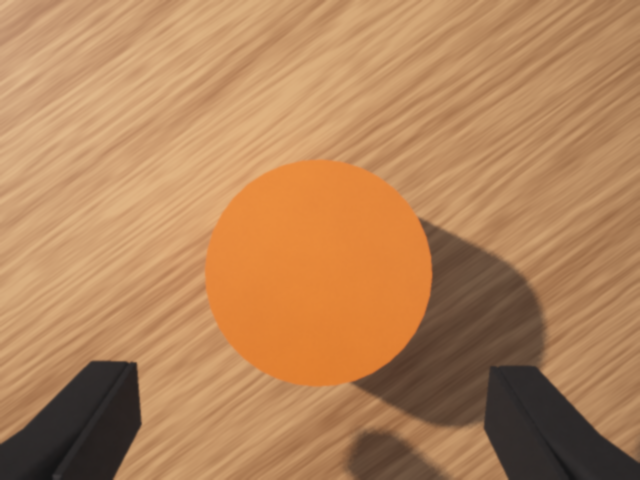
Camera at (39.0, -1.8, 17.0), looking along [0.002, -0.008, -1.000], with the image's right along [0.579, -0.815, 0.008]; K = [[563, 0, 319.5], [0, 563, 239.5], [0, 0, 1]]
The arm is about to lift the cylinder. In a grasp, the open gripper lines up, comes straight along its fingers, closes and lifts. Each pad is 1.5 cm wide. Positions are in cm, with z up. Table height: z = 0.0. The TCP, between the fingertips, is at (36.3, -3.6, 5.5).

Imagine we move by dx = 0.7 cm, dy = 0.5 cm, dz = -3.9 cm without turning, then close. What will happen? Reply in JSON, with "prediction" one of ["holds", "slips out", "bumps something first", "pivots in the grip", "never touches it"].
{"prediction": "holds"}
